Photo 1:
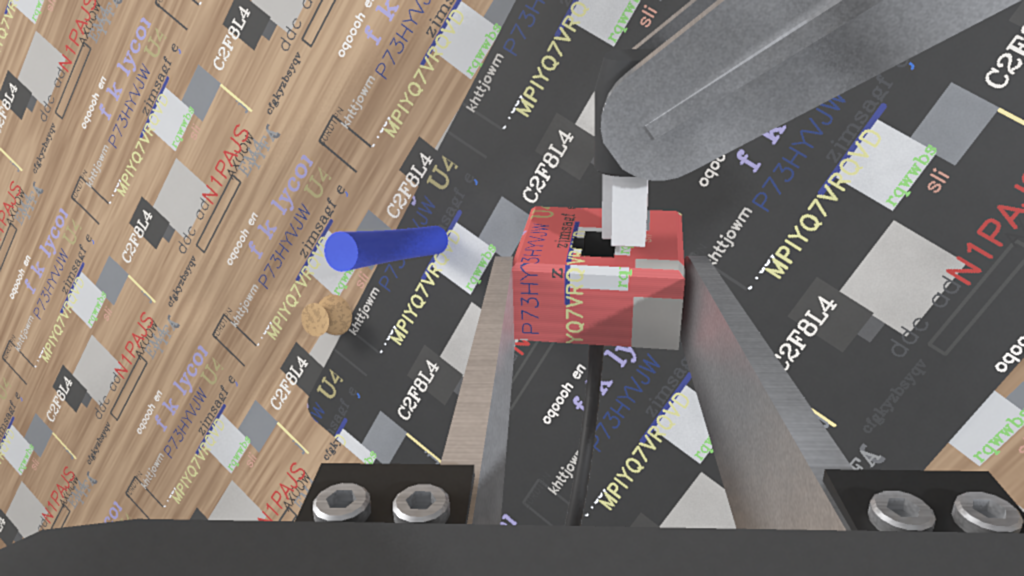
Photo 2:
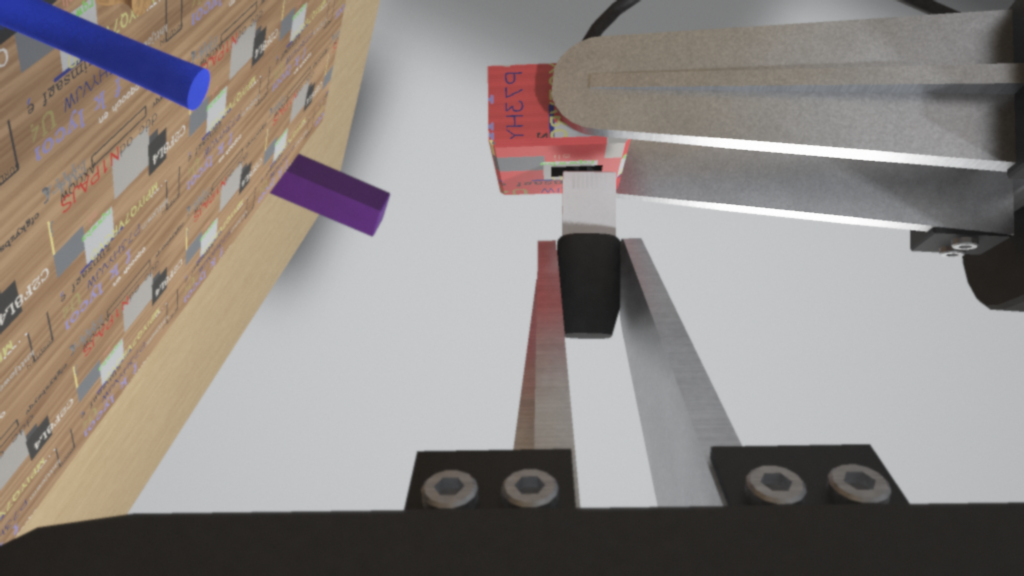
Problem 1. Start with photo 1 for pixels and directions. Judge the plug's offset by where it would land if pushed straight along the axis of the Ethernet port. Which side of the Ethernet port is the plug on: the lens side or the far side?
the lens side
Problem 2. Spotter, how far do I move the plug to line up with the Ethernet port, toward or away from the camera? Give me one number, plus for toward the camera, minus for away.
-2.7 mm
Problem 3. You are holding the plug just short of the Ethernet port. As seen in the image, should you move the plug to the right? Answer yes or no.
No
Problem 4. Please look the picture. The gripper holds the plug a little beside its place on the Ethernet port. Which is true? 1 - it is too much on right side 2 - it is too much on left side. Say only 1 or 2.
1
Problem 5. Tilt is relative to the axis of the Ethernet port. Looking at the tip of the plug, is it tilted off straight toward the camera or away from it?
Toward
